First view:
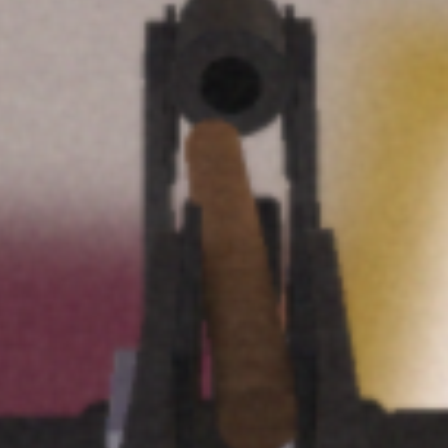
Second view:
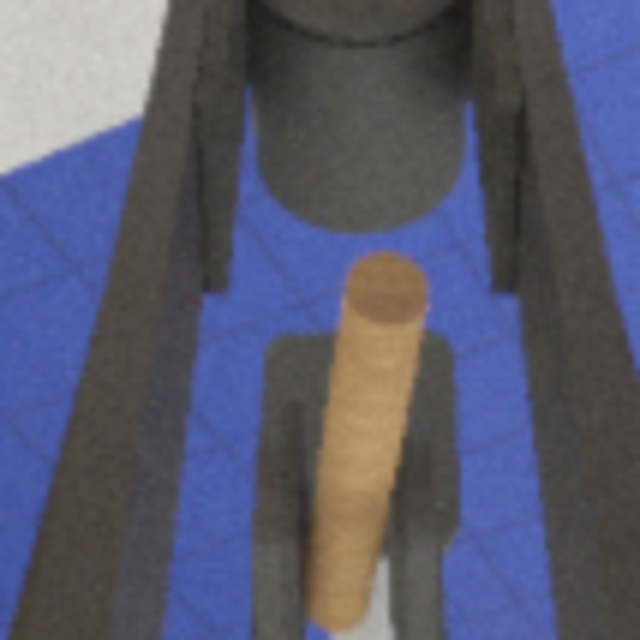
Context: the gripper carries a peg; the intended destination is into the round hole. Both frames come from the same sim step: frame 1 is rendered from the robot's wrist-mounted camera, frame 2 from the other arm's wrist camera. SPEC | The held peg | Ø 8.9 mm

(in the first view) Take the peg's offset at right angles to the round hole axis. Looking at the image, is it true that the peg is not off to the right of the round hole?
Yes
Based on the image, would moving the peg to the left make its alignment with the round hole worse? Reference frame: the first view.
Yes
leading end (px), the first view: (212, 145)
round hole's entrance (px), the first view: (230, 85)
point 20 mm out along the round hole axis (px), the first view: (230, 136)
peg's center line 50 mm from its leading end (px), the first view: (245, 336)
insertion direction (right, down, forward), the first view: [-0.03, -0.35, 0.94]
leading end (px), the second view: (386, 287)
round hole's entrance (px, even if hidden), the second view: (359, 148)
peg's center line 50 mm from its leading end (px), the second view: (345, 536)
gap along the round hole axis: 21 mm
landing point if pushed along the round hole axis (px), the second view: (388, 157)
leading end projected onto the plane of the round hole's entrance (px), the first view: (213, 92)
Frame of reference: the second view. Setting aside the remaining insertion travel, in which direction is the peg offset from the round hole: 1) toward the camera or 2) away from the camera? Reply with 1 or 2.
1
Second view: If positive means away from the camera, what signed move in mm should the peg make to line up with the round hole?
+1 mm
